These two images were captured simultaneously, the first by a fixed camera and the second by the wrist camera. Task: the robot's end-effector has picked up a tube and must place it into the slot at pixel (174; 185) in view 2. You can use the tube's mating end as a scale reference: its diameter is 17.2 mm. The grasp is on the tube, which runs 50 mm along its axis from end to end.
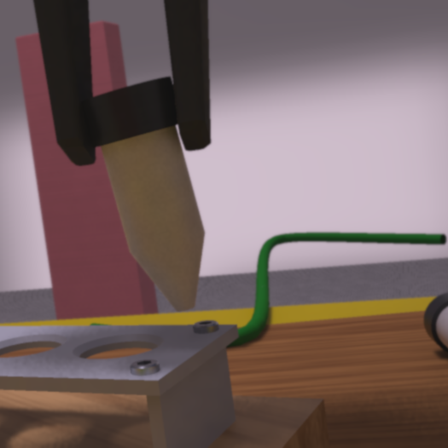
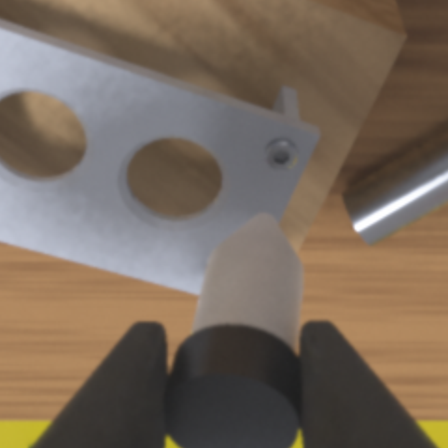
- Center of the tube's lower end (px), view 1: [185, 308]
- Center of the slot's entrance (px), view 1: [117, 345]
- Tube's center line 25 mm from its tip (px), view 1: [156, 200]
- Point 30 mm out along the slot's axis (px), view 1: [99, 218]
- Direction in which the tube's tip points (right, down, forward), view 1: [0.27, 0.96, 0.05]
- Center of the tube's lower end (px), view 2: [264, 222]
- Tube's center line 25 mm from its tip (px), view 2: [249, 310]
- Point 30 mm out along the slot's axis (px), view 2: [166, 286]
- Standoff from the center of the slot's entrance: 0.78 cm
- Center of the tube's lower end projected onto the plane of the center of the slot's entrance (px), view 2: [263, 198]
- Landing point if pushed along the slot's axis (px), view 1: [190, 342]
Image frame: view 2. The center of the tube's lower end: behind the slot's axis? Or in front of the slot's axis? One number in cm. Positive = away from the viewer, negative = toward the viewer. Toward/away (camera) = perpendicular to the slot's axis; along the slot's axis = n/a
0.25
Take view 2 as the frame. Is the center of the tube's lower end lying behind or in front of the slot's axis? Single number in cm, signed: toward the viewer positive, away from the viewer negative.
-0.25
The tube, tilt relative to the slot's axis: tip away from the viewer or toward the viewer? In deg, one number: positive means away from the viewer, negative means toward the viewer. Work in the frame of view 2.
0
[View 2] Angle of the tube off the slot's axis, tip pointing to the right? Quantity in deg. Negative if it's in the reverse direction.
8
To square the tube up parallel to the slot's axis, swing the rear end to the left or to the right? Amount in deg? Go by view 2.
8 deg right
